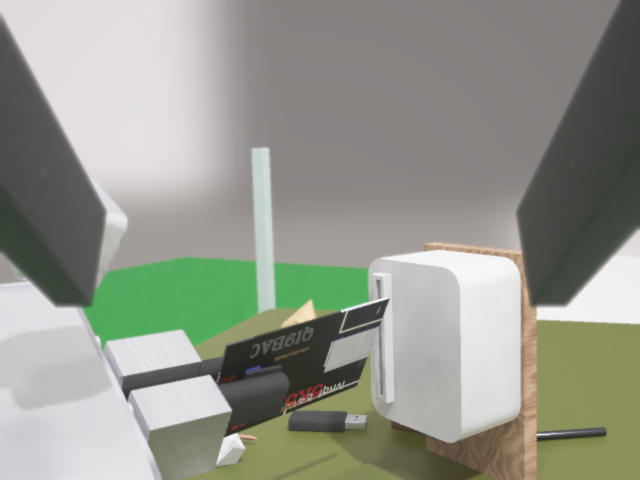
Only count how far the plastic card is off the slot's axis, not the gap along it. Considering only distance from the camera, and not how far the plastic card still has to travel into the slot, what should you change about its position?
Move it farther from the camera
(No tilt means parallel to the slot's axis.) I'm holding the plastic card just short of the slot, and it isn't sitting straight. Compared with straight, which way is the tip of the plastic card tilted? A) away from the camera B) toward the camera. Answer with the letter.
A
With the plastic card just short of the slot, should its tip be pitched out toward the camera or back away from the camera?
Out toward the camera
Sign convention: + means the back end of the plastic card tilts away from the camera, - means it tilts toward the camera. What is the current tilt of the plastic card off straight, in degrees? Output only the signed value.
-2.2
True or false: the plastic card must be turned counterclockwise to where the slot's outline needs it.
True
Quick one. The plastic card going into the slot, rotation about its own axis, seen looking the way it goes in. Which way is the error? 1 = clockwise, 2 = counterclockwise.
1
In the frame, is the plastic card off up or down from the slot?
down
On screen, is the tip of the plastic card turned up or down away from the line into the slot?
up
